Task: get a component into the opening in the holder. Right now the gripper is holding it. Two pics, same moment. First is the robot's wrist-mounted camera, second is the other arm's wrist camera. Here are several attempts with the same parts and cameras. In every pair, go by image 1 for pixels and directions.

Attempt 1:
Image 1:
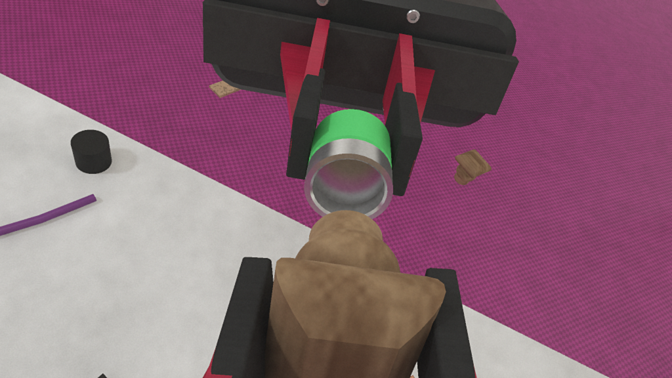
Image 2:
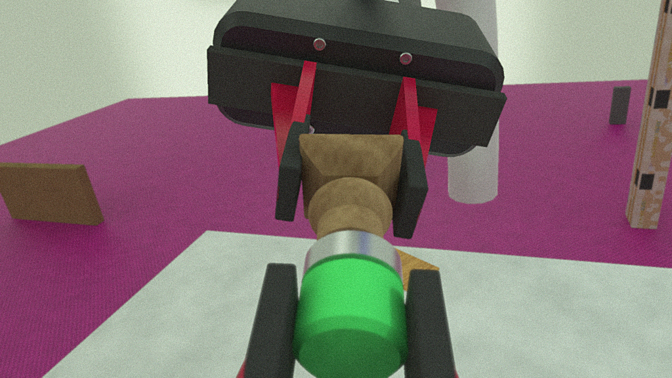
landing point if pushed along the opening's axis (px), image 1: x=347, y=208

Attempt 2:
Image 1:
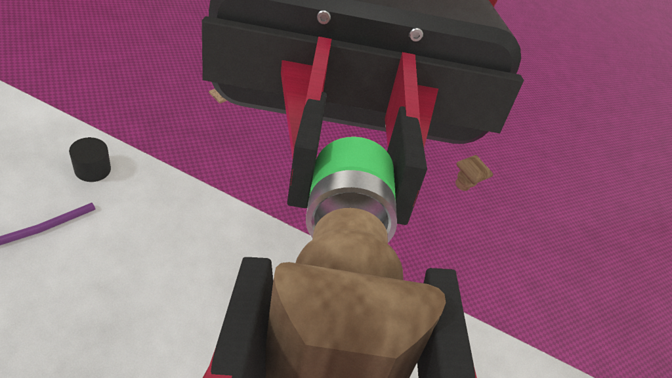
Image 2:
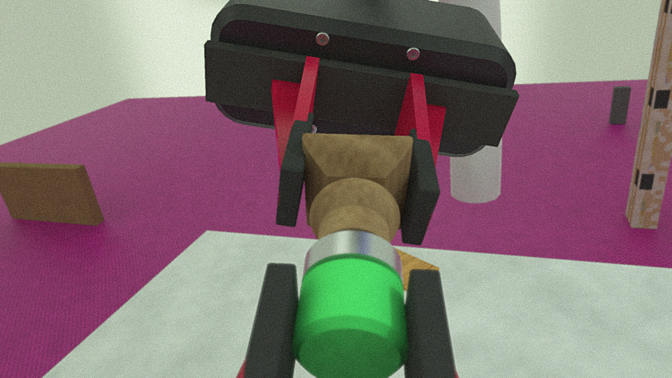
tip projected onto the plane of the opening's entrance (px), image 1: x=351, y=223
